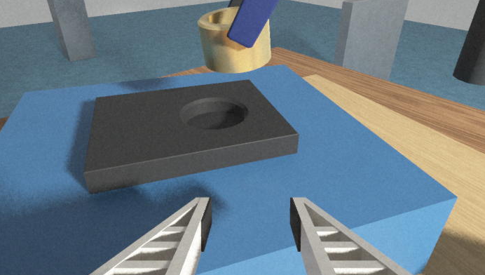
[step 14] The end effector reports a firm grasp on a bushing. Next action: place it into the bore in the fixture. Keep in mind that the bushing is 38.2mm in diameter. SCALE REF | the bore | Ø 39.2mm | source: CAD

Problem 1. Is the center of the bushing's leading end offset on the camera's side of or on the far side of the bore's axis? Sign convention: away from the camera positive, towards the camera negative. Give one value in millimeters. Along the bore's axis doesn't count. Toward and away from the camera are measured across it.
0.6
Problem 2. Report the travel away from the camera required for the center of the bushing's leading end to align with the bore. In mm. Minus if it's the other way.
-0.6
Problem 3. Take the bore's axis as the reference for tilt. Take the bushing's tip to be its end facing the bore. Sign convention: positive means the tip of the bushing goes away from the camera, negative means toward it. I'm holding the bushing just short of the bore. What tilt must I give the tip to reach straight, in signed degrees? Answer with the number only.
-5
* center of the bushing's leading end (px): (237, 58)
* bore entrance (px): (214, 111)
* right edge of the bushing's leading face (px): (270, 54)
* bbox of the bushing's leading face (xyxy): [205, 45, 270, 73]
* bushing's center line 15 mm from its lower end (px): (234, 32)
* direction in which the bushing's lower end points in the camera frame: [0.09, 0.81, 0.58]
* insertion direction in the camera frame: [-0.02, 0.86, 0.51]
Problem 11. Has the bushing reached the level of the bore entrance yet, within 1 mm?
no
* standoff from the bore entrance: 34.1 mm
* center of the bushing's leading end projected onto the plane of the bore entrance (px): (238, 110)
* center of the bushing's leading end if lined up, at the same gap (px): (211, 59)
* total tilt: 8 deg
